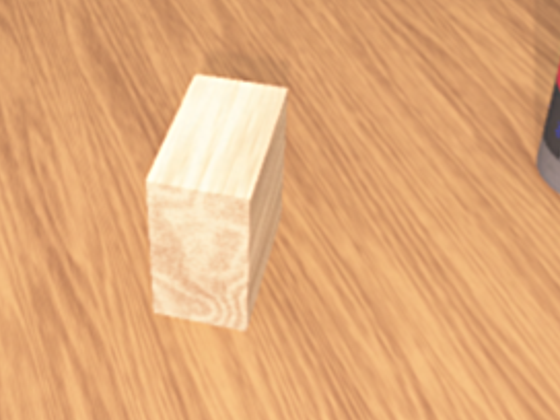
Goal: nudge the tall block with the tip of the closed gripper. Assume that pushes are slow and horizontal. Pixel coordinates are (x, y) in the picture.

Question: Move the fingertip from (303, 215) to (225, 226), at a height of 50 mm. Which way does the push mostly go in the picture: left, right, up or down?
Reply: left

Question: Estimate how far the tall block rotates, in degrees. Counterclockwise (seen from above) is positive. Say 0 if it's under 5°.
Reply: -24
